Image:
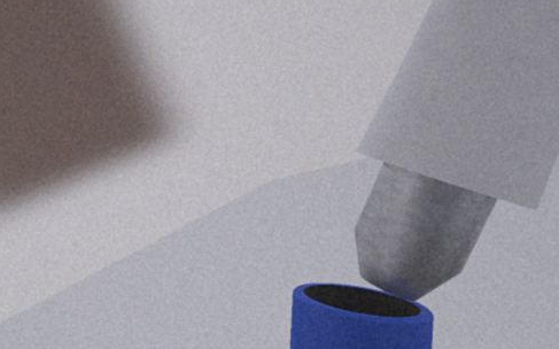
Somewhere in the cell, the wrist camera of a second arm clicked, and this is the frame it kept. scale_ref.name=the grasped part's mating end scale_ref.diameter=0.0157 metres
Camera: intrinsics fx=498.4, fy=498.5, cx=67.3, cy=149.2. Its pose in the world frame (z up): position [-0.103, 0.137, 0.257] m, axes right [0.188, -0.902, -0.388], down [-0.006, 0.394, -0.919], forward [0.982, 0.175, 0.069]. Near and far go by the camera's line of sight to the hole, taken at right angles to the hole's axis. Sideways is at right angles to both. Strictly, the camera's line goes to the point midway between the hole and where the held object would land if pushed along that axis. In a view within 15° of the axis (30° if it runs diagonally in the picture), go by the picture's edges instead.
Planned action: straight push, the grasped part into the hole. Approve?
Not yet. Tilt the grasped part's back end 18° to the left, pivoting on its tip. Move the grasped part 4 mm to the left. Then push it straight in.
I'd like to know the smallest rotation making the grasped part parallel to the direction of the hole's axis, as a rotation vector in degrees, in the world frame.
[-16, 6, 3]
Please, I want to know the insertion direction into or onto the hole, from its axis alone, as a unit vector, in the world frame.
[0.00, 0.44, -0.90]
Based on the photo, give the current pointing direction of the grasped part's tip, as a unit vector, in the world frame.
[0.12, 0.67, -0.74]
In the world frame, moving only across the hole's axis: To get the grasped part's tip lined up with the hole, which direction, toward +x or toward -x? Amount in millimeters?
2 mm +x
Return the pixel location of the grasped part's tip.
[387, 286]
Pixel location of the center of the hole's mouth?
[359, 299]
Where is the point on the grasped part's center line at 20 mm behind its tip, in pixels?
[438, 176]
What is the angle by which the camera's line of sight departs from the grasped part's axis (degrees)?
78
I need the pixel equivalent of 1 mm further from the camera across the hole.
1.4
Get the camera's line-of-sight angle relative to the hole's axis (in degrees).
76
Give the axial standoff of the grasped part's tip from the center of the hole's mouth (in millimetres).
3
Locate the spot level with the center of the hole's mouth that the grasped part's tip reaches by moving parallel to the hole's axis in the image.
[386, 304]
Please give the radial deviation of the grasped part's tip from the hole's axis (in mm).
4
